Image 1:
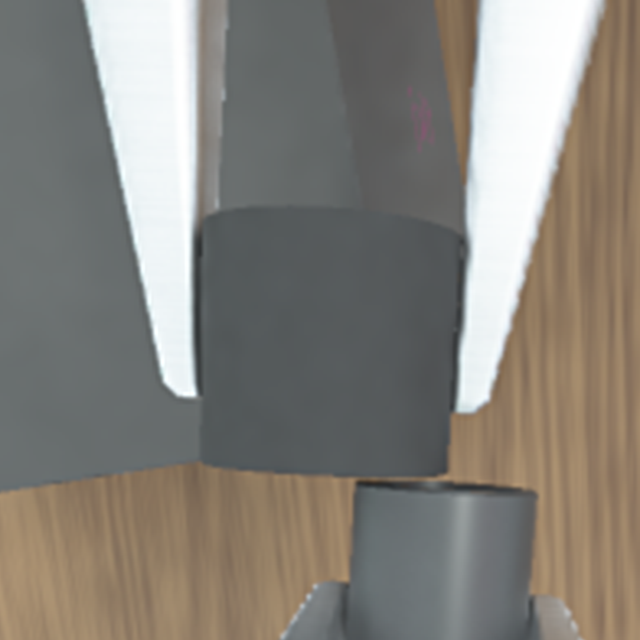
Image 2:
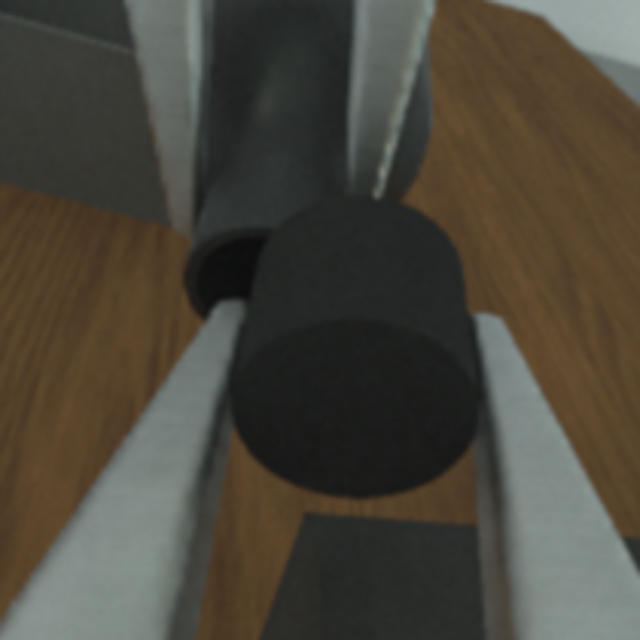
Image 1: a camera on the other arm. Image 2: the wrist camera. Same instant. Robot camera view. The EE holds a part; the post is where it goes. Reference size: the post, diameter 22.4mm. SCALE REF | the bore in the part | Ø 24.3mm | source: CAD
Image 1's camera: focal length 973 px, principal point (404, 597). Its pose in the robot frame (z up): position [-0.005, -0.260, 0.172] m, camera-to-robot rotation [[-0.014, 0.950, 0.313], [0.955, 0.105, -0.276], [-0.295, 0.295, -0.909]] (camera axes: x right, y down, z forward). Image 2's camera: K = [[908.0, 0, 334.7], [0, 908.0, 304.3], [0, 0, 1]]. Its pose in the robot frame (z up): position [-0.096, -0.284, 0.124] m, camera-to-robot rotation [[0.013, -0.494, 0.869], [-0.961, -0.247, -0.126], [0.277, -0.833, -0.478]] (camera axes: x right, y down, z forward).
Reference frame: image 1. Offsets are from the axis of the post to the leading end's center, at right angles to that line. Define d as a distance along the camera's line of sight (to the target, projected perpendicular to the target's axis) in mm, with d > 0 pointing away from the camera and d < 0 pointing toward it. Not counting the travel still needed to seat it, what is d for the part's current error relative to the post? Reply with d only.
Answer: -2.1
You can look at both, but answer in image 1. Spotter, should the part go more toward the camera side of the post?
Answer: No
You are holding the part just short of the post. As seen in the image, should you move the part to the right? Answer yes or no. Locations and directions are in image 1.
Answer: Yes
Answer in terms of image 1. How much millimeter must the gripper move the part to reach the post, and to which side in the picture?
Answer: 14.6 mm to the right
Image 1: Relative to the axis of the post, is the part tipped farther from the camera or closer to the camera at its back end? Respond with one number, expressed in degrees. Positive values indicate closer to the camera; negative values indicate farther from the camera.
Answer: 1
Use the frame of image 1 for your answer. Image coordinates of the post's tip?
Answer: (446, 485)
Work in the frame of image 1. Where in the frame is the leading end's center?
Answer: (325, 468)
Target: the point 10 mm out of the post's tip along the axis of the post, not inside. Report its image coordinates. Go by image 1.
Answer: (451, 401)
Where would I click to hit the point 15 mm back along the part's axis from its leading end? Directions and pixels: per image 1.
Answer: (329, 338)
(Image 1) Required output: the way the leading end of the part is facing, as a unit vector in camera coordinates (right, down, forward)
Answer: [-0.05, 0.98, 0.19]
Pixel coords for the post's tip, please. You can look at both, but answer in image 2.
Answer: (259, 289)
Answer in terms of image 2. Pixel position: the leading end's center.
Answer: (360, 283)
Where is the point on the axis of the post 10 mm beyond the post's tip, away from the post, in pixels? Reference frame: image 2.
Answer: (250, 334)
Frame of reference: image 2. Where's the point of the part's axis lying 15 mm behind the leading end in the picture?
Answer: (357, 352)
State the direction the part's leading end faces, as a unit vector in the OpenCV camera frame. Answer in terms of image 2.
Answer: [0.05, -0.60, 0.80]
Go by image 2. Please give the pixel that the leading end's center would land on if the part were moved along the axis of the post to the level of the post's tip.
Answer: (360, 278)
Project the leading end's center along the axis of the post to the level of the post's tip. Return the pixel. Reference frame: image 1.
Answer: (324, 478)
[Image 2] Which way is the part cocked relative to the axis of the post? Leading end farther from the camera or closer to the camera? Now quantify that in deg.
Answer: 1 deg farther
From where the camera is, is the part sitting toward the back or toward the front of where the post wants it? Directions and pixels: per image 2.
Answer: front
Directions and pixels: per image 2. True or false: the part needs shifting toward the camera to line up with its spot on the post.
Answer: False
